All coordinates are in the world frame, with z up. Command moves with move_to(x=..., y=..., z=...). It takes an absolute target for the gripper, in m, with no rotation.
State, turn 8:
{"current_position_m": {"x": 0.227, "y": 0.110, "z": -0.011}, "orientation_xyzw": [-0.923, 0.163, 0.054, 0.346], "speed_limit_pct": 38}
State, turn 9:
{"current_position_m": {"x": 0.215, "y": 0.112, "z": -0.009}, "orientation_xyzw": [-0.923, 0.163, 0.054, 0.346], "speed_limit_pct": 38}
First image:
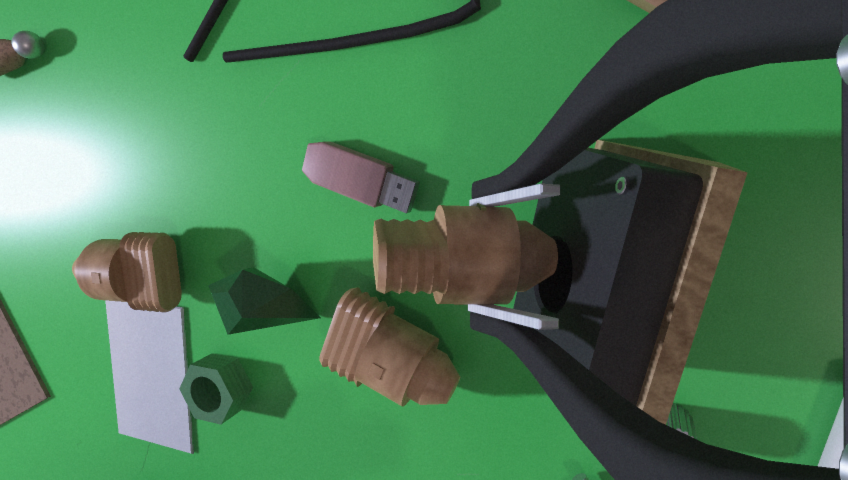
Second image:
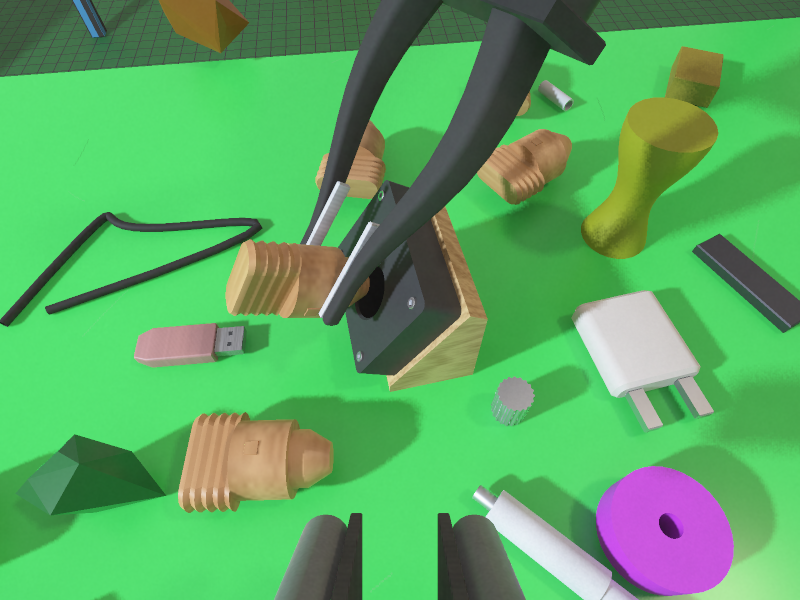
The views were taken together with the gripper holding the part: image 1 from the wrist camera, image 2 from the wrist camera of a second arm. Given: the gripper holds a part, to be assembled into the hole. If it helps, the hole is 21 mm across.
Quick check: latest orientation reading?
[-0.923, 0.163, 0.054, 0.346]
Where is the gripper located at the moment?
{"x": 0.215, "y": 0.112, "z": -0.009}
